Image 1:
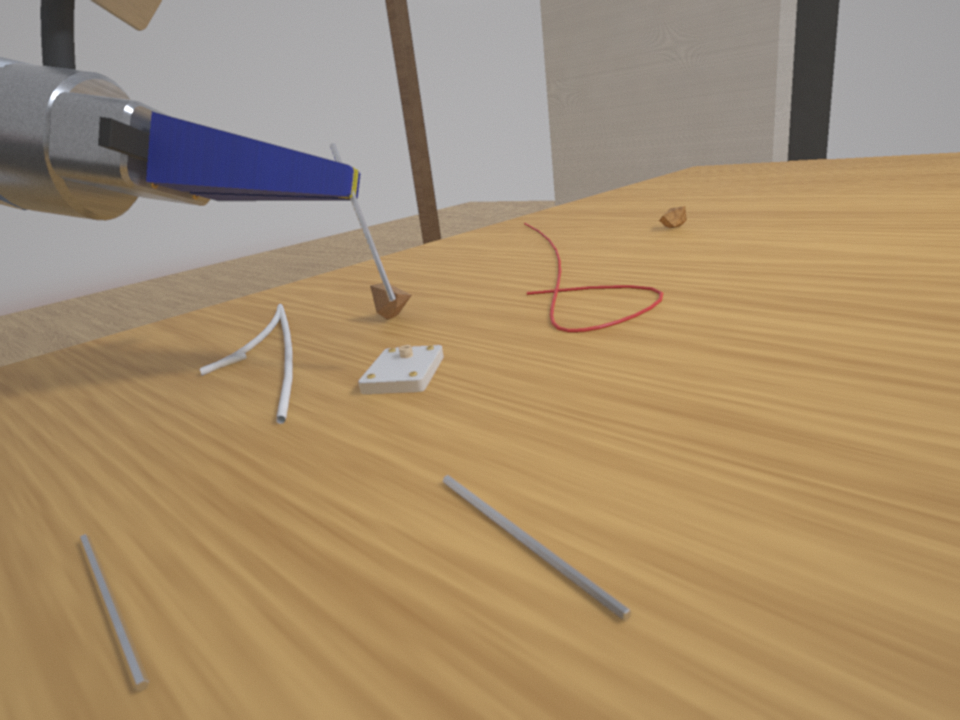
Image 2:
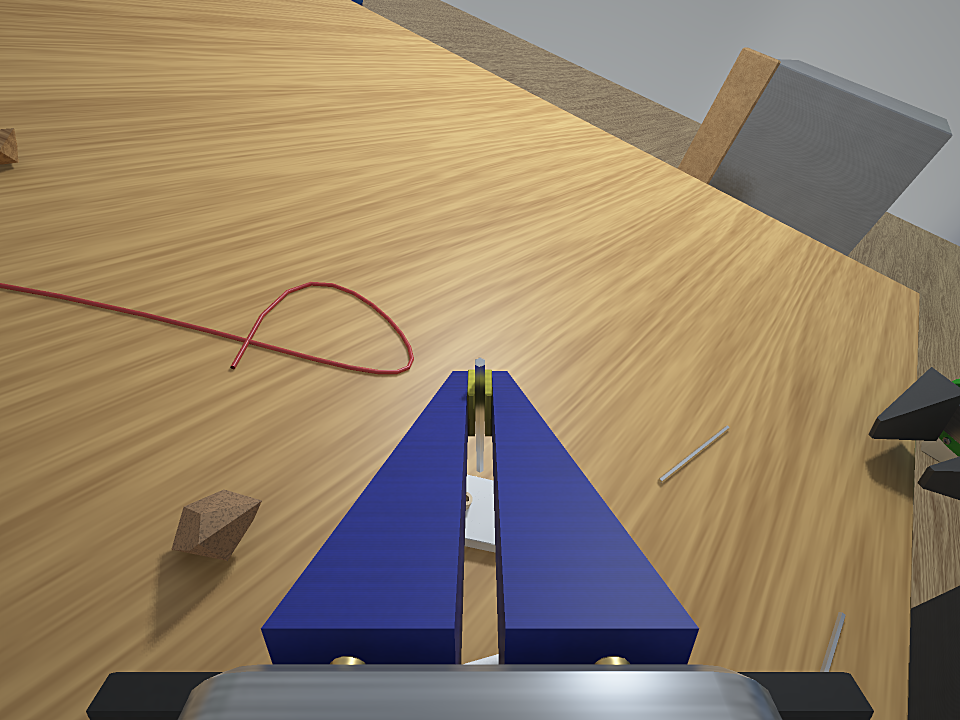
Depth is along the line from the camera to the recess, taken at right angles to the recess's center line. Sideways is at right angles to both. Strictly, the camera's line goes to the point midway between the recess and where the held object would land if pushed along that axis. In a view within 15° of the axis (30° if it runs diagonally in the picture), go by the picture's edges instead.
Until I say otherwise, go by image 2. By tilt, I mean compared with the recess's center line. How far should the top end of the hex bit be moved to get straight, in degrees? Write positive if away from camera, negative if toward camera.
+20°
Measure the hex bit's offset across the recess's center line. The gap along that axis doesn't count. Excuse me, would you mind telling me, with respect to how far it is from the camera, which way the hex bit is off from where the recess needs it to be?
Too near the camera
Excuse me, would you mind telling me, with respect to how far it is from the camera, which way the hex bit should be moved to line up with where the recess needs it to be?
Farther from the camera
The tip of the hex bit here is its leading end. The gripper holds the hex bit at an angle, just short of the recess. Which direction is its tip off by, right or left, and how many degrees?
Right, 8 degrees
